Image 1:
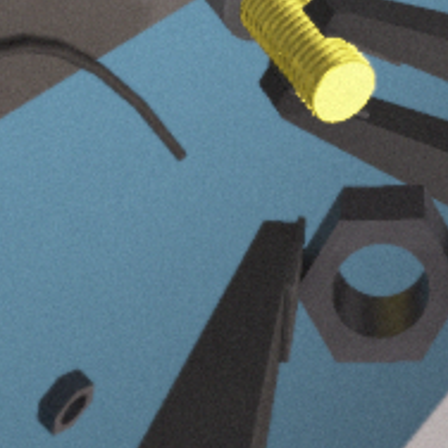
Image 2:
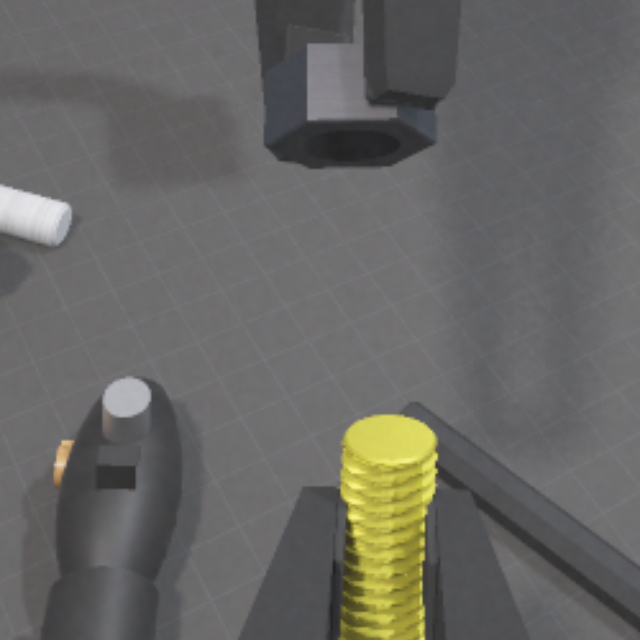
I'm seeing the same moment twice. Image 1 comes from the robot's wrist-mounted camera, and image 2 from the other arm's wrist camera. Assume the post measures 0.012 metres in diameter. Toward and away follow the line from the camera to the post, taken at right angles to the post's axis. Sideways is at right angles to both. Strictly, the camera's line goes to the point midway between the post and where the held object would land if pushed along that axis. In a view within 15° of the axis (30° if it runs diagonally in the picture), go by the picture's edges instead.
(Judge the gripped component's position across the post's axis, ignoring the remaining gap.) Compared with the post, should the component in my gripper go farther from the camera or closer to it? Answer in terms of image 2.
It should go closer to the camera.

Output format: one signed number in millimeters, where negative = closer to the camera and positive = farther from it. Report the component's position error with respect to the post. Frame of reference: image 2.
9.7

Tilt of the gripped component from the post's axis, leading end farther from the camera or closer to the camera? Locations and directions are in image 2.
closer

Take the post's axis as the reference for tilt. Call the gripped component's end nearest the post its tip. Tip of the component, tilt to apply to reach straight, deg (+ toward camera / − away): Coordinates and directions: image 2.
-35°

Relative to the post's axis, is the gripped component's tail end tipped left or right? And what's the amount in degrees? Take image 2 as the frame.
left, 4°
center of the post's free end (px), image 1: [344, 92]
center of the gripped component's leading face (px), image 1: [382, 251]
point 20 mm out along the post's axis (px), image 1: [406, 165]
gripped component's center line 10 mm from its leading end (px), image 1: [380, 290]
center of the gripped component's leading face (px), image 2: [350, 146]
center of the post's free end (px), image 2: [390, 436]
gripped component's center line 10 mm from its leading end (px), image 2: [350, 72]
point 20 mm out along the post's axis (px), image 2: [398, 279]
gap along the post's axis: 33.5 mm
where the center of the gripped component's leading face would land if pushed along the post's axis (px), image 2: [339, 397]
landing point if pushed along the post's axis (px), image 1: [278, 114]

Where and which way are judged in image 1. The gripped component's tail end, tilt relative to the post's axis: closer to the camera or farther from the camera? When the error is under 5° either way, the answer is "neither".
closer

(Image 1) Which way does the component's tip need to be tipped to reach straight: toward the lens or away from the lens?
Toward the lens, by 31°.
